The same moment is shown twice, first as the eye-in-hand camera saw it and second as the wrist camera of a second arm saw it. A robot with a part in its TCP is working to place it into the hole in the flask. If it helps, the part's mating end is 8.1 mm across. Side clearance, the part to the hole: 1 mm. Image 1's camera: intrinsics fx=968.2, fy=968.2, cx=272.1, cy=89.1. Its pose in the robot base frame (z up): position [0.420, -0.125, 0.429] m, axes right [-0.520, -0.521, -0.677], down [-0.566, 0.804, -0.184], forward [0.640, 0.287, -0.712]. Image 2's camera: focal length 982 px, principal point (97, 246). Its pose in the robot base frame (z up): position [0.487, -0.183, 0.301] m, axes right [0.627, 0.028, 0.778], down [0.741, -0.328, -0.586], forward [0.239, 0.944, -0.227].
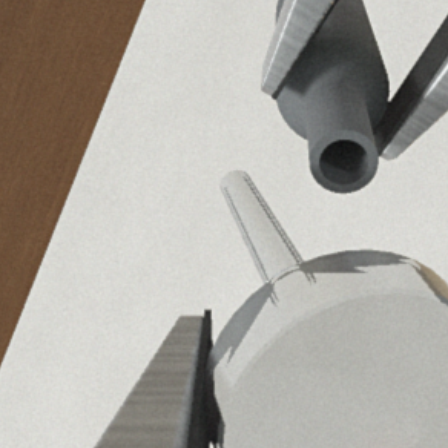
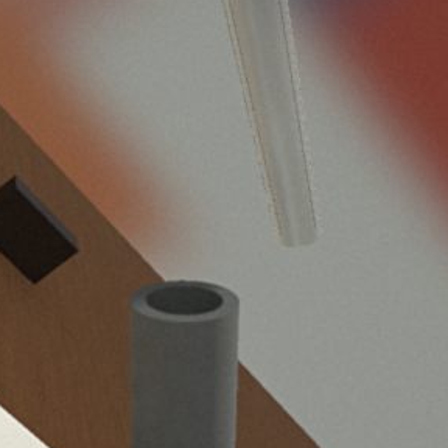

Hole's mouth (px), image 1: (343, 162)
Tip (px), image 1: (235, 184)
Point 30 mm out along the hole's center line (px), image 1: (355, 232)
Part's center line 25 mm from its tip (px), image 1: (268, 244)
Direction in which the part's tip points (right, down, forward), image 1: [-0.26, -0.33, 0.91]
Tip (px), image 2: (299, 235)
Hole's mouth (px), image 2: (184, 300)
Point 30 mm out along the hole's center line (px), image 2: (187, 66)
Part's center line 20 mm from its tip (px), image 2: (274, 104)
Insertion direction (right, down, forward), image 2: [0.02, 0.94, 0.33]
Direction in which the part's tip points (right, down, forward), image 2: [0.25, 0.86, 0.43]
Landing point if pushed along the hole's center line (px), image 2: (297, 261)
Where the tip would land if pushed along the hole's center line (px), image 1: (236, 176)
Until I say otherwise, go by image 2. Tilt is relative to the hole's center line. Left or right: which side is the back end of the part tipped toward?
Left
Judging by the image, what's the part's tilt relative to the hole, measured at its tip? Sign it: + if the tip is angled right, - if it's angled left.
12°
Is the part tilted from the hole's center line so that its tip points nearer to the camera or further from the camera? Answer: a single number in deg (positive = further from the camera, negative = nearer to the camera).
9
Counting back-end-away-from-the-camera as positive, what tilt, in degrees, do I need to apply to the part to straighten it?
9 degrees
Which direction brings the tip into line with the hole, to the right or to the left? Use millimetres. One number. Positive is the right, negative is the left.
-15.0
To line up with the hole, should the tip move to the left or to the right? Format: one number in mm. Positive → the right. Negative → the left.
-15.0
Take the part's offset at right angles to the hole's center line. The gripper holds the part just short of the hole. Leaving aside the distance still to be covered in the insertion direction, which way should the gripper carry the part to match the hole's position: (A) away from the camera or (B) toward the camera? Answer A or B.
B
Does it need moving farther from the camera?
No.
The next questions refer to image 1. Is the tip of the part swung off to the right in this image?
No.
